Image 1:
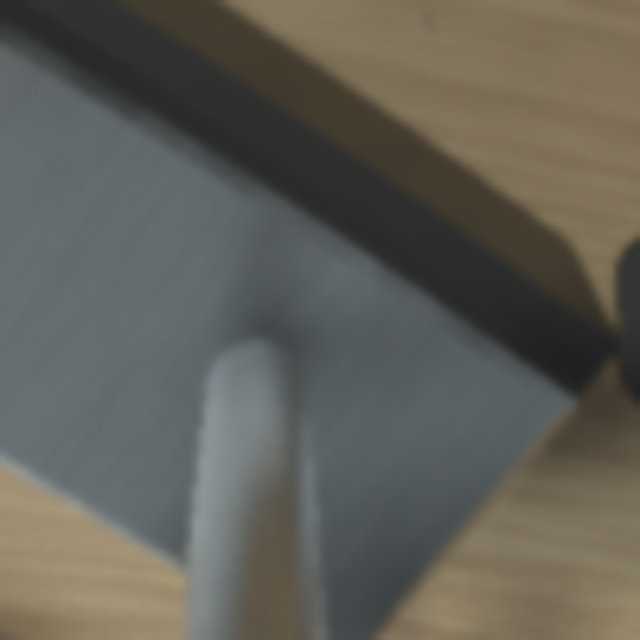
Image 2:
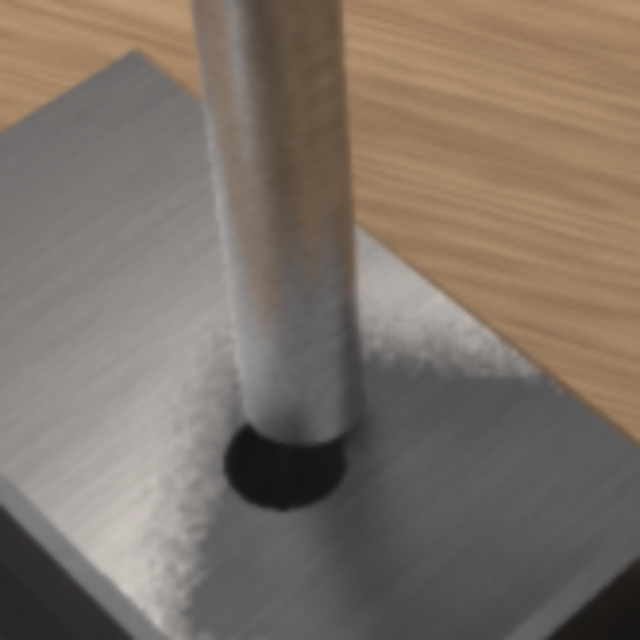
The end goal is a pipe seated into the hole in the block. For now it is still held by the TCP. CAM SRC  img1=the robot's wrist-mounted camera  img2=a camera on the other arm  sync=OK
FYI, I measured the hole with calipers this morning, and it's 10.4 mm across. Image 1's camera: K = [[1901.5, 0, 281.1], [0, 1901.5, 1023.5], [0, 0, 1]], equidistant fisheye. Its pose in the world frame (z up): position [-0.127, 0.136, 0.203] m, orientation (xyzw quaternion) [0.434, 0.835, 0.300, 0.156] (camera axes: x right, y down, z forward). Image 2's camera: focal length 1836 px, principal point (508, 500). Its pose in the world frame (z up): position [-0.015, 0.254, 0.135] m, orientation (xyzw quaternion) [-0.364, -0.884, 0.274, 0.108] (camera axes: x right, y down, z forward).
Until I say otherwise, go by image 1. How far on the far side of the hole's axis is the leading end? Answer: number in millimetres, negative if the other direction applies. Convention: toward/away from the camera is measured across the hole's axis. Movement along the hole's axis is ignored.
-5.6

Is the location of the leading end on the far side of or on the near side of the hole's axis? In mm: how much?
near side, 5.6 mm

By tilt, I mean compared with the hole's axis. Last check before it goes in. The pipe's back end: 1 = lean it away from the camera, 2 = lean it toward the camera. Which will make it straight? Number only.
1

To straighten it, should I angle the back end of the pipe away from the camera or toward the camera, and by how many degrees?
Away from the camera, 6 degrees
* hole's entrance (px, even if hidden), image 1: (255, 433)
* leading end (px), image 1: (257, 387)
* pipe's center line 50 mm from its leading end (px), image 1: (254, 538)
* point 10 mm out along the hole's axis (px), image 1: (254, 470)
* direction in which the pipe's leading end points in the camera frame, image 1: [-0.01, -0.55, 0.83]
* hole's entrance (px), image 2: (286, 458)
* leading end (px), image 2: (304, 399)
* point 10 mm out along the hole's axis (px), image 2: (272, 382)
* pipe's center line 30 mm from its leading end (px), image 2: (276, 106)
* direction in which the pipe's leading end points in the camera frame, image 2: [-0.02, 0.65, 0.76]
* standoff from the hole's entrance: 0.7 mm
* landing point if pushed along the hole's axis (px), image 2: (305, 404)
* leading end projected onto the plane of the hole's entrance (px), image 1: (257, 384)
